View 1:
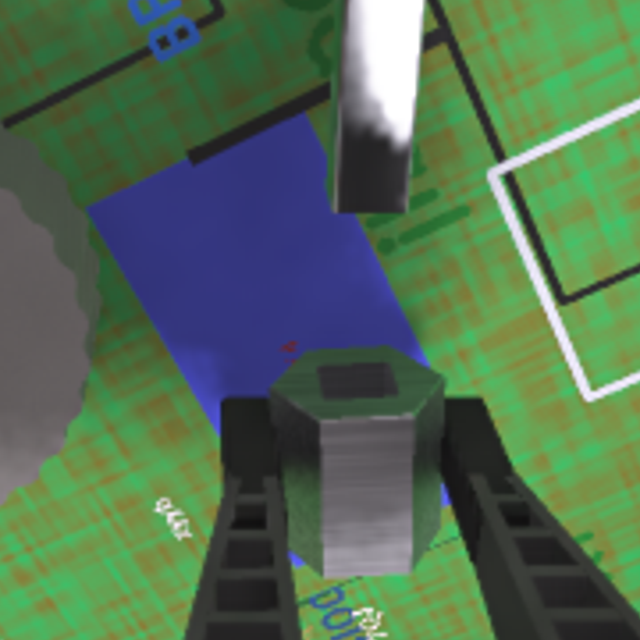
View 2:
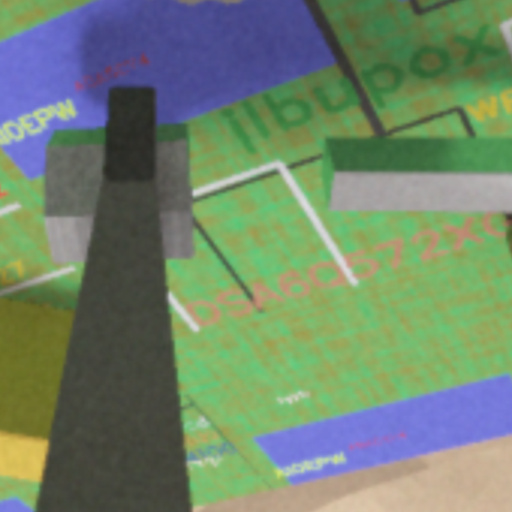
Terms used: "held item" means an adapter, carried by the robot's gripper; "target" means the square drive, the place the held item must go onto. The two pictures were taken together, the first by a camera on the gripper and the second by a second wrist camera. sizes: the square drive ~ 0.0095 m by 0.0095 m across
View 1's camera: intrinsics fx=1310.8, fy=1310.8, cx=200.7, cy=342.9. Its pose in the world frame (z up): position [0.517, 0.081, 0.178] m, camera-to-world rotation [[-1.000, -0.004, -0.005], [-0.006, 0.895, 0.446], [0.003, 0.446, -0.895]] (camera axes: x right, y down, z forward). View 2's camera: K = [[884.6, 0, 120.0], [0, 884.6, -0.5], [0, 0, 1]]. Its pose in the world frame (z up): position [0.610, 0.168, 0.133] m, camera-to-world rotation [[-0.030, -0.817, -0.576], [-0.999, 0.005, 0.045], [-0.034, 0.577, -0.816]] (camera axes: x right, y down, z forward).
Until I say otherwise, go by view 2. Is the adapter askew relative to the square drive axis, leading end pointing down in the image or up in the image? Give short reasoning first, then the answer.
Leading end at [191, 188]
20 mm back along its center line: [76, 193]
If it were straight, that would be at [76, 187]
The difference has a component of 5.4 px down in the image
At about 5.88 px/mm, that's 5.4 / 5.88 = 0.9 mm
Its back end leans asin(0.9 / 20) = 3° that way, so its leading end points up in the image
So: up

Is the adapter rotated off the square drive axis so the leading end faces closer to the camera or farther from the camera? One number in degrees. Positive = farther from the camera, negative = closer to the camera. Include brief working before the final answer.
If it were straight, the adapter would be seen about 88° from end-on
It's seen about 90° from end-on
Its back end leans 90 - 88 = 2° farther from the camera, so its leading end points closer to the camera
So: -2

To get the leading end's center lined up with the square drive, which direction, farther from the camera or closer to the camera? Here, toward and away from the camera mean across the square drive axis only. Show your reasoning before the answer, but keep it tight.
View 2: leading end at [191, 188], square drive at [327, 173]
View 1: leading end at [357, 380], square drive at [366, 199]
Let g be the gap along the axis, d the offset away from view 2's camera, and s the offset downward in view 2
s ≈ 2.6 mm
In view 2 it looks 22.9 mm out along the axis: 0.98 g + 0.18 d = 22.9
In view 1 it looks 0.4 mm across the axis (right is positive): 0.63 d + 0.78 s = 0.4
Solving: g = 23.8 mm, d = -2.6 mm
So: farther

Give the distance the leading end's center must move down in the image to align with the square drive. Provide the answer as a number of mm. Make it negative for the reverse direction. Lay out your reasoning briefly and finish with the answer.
Leading end at [191, 188], square drive at [327, 173]
Gap along the axis ≈ 23.8 mm
Pushed straight on, it lands at [330, 189]
Its miss has a component of 15.6 px down in the image
Scale that way ≈ 5.9 px/mm
Offset = 15.6 / 5.9 = 2.6 mm
So: -2.6
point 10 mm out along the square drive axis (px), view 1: [361, 272]
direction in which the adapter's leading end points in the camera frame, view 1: [-0.06, -0.90, -0.44]
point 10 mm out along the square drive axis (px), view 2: [269, 173]
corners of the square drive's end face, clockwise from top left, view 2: [325, 134], [334, 174], [328, 212], [320, 172]
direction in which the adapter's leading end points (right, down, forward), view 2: [1.00, -0.06, -0.08]
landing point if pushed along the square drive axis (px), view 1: [368, 210]

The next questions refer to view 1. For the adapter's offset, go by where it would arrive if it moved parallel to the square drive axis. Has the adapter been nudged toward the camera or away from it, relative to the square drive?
Toward it

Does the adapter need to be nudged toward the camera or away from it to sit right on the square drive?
Away from it
